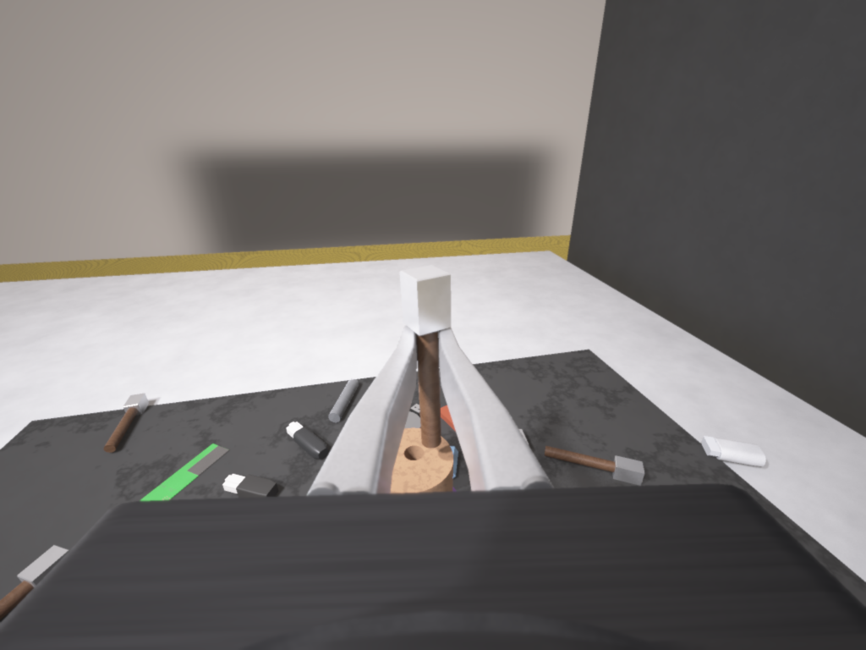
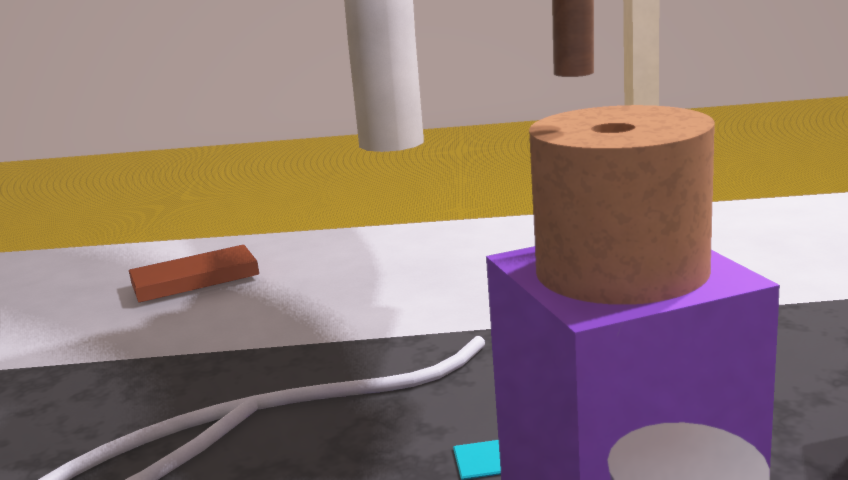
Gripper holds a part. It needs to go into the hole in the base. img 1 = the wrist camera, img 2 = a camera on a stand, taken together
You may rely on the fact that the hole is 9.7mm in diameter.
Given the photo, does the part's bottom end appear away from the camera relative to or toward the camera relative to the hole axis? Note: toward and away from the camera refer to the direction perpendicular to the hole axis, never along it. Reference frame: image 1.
Toward
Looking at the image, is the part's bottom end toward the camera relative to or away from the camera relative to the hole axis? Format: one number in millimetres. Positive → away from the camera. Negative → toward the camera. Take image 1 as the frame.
-5.2
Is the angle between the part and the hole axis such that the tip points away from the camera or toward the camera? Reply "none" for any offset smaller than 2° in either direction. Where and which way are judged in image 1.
none
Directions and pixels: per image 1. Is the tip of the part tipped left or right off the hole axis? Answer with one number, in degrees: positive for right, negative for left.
+1
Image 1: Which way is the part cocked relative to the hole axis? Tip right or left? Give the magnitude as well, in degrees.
1° right
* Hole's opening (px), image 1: [414, 452]
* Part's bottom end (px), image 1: [431, 441]
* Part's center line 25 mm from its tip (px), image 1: [429, 395]
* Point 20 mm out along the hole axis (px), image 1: [412, 420]
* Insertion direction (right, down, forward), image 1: [0.01, 0.90, 0.44]
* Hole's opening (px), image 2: [613, 127]
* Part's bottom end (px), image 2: [573, 72]
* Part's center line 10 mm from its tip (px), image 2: [573, 27]
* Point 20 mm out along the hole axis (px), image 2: [611, 36]
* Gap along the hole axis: 11.8 mm
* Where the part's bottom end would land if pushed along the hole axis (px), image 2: [575, 124]
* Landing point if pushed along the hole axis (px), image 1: [431, 460]
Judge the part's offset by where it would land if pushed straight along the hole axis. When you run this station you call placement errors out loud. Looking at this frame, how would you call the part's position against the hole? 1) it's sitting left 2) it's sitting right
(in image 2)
1
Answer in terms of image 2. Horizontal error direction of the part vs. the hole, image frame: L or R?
L
